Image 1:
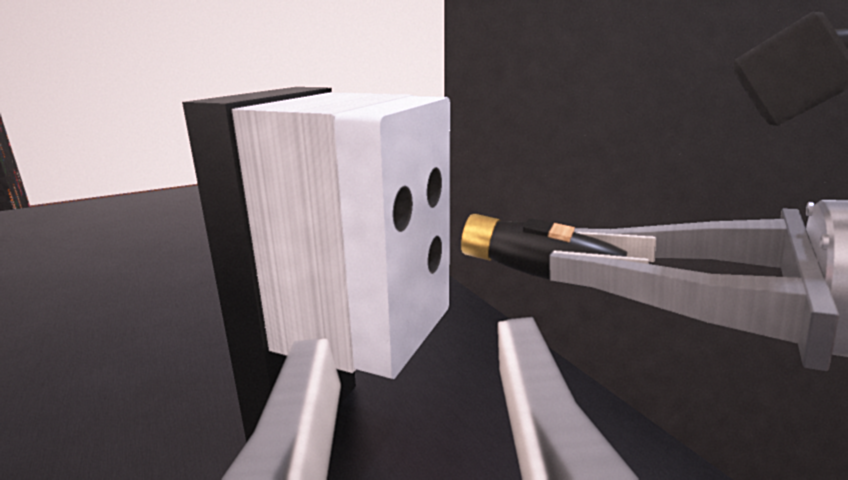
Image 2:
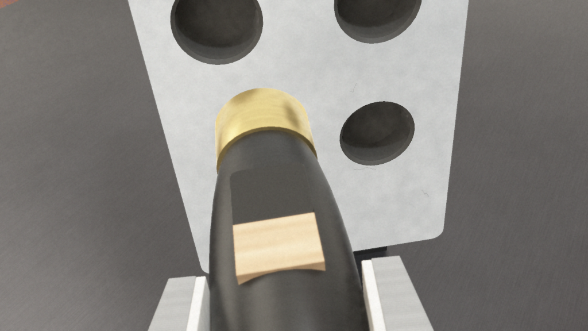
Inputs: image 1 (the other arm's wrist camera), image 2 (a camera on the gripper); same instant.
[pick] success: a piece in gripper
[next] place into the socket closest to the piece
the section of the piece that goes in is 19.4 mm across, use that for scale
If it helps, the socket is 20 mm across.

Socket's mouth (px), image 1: (403, 208)
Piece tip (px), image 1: (468, 233)
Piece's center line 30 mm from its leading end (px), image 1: (531, 248)
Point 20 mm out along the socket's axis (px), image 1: (442, 213)
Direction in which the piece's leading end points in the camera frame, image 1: [-0.91, -0.23, 0.35]
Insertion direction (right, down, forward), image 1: [-0.92, -0.13, 0.37]
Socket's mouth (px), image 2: (217, 22)
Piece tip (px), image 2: (261, 124)
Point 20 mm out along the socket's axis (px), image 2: (219, 60)
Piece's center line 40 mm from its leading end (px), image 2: (284, 283)
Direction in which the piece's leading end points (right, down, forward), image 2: [-0.13, -0.67, 0.73]
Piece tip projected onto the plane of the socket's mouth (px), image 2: (251, 59)
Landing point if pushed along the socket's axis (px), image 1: (409, 225)
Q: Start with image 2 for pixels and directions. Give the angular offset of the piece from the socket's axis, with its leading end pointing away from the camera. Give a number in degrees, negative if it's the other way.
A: -6
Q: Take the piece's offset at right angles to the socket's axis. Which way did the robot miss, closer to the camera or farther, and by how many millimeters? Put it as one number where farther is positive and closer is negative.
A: +10.5 mm
